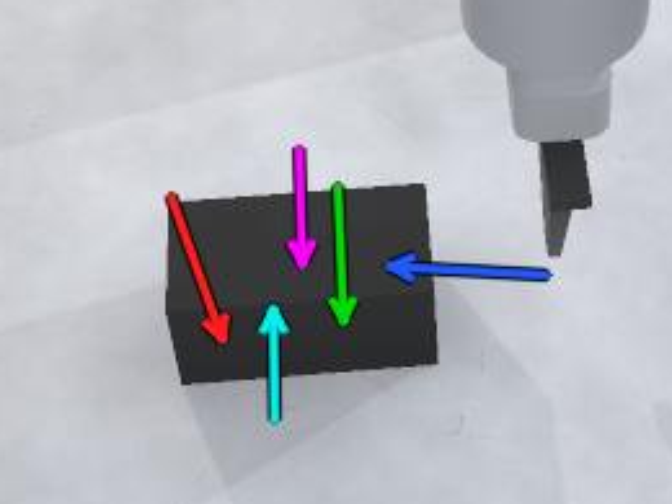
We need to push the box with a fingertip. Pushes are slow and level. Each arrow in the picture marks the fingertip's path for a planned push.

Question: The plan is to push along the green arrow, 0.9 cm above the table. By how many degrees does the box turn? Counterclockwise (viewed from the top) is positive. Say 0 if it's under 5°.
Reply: -48
